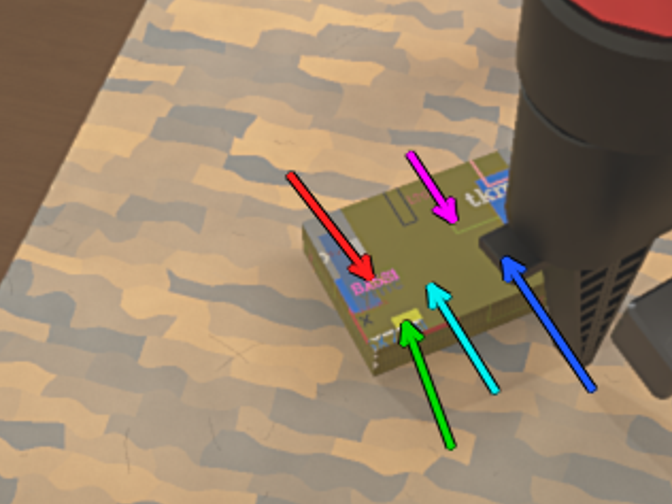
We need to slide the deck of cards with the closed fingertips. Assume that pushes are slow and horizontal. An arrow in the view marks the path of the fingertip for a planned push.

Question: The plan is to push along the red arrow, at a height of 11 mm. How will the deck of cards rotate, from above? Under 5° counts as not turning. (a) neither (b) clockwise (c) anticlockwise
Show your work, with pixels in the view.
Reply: The push goes from (290, 175) to (369, 276).
In the view, it goes mostly down.
The center of mass is at (443, 257).
The push's line passes left of the center of mass.
Pushing down, left of the center of mass, turns it counterclockwise.
Answer: c
